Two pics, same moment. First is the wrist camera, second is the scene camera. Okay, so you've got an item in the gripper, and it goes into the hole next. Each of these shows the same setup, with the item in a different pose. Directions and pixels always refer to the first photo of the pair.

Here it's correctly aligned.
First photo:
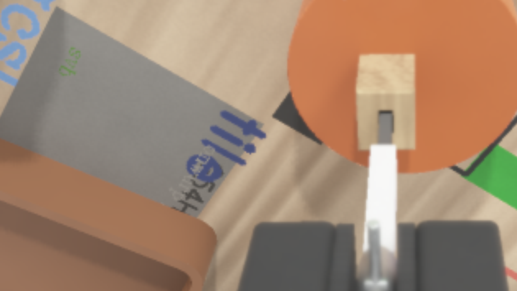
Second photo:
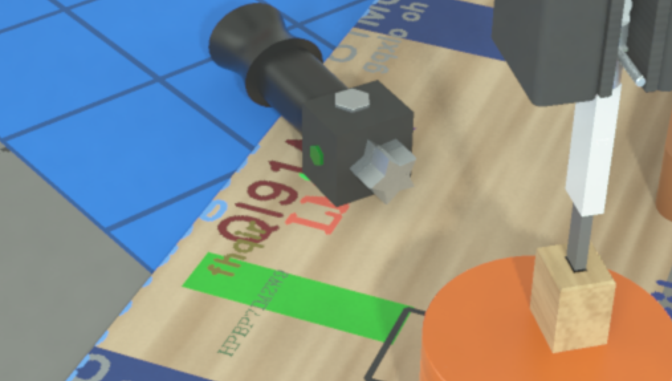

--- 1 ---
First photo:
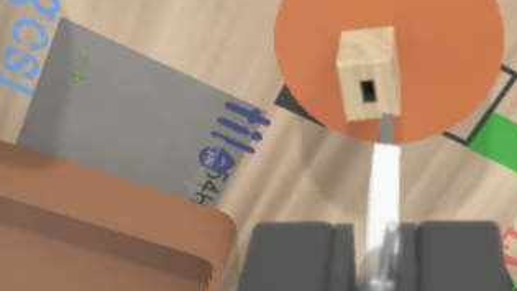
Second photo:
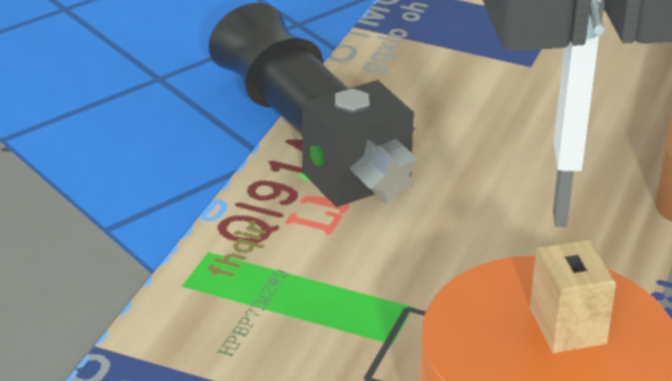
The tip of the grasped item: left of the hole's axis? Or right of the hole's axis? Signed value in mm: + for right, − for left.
3.3
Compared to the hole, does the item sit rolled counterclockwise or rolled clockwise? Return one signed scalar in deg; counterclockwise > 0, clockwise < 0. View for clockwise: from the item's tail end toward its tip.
-14.7
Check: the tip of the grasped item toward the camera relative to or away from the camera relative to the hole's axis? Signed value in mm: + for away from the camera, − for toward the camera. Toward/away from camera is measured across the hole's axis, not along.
1.1
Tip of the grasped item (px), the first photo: (386, 123)
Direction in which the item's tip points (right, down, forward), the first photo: [0.00, -0.52, 0.86]
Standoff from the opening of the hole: 8.2 mm

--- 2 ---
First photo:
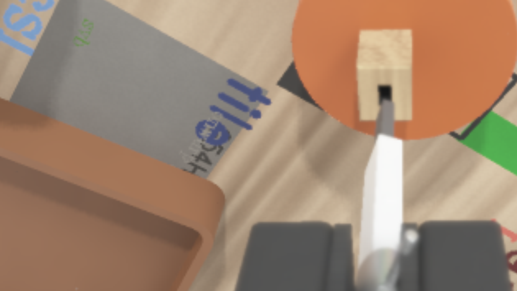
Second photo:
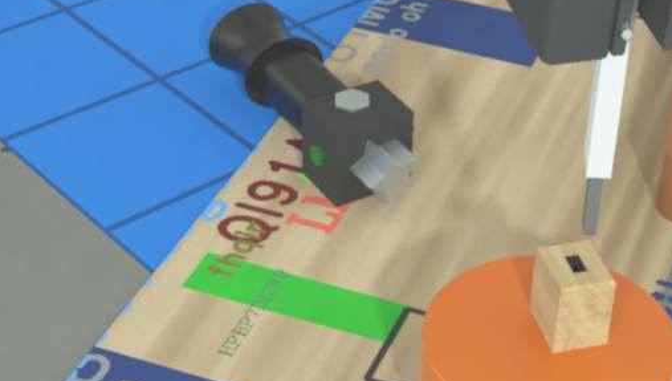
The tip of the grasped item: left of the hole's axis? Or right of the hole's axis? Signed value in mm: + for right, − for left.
0.2
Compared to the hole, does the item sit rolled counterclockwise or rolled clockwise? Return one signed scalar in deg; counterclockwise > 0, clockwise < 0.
-18.6
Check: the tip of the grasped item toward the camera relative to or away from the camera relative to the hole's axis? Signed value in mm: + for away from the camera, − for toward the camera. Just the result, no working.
-3.8
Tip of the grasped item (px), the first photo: (385, 110)
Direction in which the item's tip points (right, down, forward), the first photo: [0.00, -0.57, 0.82]
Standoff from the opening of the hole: 10.3 mm

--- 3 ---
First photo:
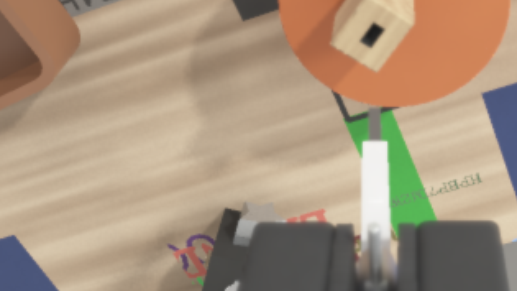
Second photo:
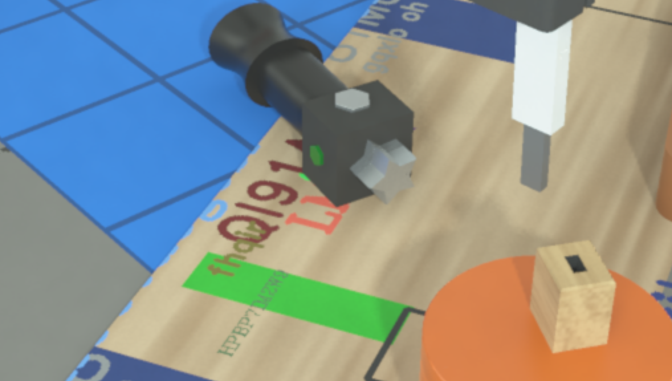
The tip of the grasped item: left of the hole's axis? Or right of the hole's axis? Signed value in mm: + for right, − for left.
1.1
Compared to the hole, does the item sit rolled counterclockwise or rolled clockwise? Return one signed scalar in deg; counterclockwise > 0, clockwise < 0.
35.6
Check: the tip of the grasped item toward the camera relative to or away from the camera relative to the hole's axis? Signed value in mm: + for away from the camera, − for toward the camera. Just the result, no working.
9.3
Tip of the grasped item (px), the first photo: (374, 117)
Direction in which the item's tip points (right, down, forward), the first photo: [-0.04, -0.54, 0.84]
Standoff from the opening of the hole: 11.5 mm
